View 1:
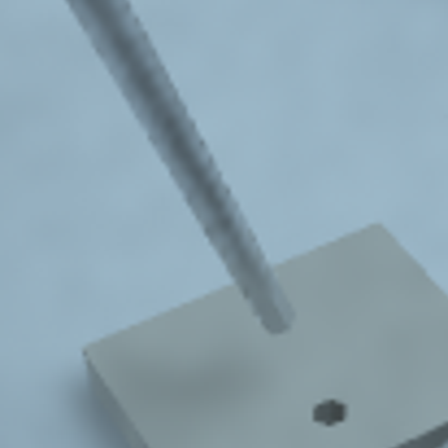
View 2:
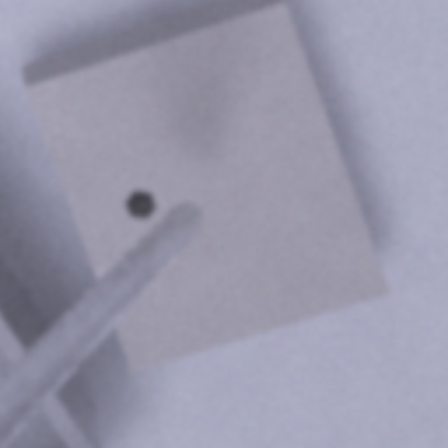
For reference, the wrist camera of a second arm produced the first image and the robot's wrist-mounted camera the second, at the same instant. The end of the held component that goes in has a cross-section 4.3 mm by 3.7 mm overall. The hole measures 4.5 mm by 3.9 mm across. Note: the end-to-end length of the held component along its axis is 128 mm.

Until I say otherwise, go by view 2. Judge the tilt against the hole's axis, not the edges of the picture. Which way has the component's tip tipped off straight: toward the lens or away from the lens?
Away from the lens, by 16.9°.
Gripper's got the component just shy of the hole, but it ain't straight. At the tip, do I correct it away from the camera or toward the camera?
Toward
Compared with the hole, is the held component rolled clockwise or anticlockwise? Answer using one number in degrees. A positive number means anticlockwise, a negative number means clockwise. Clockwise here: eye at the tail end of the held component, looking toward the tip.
-20.8
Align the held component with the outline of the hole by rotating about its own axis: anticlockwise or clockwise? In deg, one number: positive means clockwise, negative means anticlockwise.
-20.8
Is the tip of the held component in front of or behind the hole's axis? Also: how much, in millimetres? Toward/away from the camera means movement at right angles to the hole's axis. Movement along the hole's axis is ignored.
2.5 mm in front
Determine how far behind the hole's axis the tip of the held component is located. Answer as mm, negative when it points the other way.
-2.5
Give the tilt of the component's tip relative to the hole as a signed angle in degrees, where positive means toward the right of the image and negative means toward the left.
+18.9°
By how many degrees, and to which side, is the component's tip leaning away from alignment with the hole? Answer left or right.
18.9 degrees, right
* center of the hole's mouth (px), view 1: [330, 412]
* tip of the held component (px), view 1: [278, 319]
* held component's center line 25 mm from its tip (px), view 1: [222, 220]
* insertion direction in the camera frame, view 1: [0.03, 0.63, 0.78]
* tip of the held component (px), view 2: [188, 216]
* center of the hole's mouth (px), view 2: [140, 204]
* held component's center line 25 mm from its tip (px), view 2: [135, 272]
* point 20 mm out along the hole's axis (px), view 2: [163, 278]
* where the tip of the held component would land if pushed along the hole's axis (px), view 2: [174, 176]
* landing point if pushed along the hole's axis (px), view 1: [290, 393]
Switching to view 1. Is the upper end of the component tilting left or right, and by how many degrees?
Left, 8.5 degrees
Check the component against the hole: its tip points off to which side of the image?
Right
